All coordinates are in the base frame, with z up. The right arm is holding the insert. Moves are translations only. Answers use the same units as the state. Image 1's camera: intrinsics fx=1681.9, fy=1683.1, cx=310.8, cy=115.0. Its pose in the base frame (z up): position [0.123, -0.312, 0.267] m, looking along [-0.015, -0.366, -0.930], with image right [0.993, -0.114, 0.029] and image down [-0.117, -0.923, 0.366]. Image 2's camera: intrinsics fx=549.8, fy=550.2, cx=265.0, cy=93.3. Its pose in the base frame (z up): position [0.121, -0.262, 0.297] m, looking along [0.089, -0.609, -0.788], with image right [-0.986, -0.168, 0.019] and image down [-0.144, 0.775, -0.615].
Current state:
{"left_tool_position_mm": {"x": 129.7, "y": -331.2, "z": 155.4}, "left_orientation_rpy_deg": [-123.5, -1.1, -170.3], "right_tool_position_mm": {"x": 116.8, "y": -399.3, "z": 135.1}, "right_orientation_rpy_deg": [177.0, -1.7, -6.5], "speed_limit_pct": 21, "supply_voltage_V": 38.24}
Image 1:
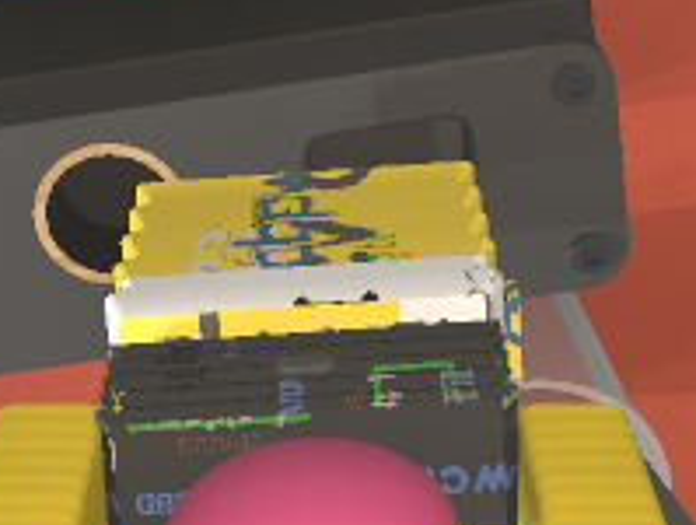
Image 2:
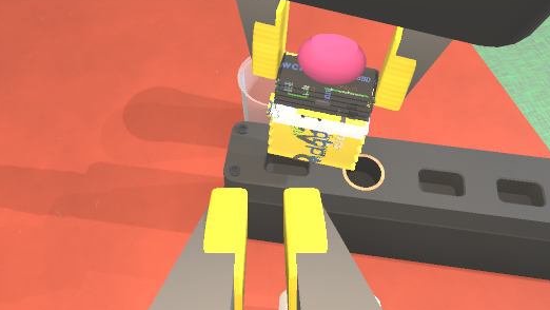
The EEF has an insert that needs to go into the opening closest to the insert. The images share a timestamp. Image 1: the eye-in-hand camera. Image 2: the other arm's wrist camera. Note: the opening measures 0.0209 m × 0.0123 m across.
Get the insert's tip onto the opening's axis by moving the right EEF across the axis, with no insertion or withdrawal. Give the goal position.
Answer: {"x": 127.7, "y": -398.2, "z": 135.1}
